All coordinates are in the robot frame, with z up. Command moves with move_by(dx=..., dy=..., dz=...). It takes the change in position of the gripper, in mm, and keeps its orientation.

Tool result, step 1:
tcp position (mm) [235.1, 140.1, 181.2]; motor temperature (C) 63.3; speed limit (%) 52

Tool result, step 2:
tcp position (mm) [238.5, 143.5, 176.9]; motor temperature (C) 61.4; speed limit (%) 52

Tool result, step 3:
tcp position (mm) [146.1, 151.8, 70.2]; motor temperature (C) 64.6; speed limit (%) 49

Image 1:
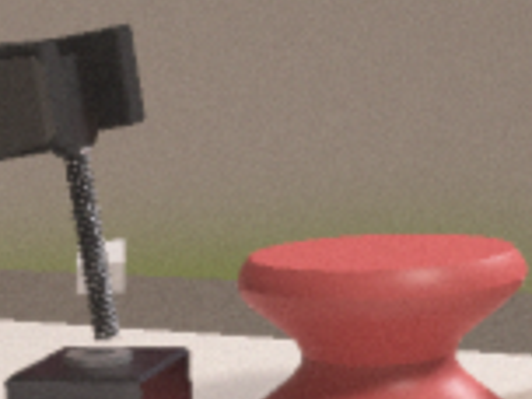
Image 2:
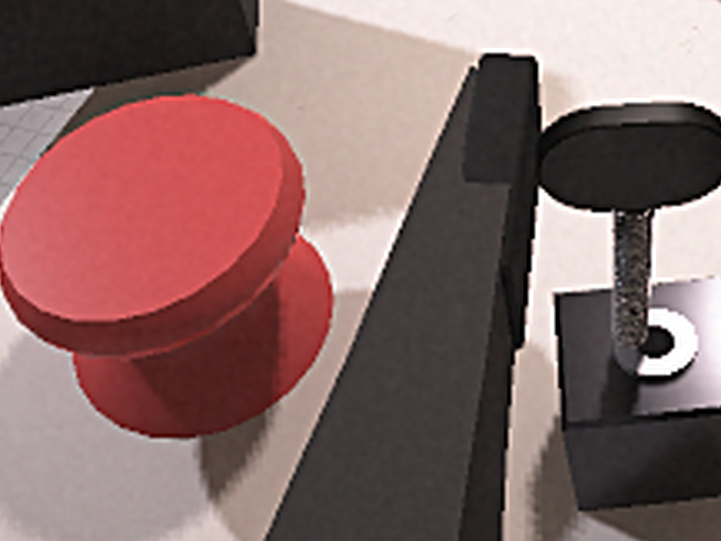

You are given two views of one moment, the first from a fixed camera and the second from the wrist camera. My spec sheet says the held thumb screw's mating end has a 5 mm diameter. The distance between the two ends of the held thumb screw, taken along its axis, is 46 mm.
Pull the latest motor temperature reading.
64.6 C

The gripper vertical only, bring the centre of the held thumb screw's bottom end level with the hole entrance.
move_by(dx=0.0, dy=0.0, dz=-1.7)

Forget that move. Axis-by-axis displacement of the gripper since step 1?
[-89.0, 11.7, -111.0]
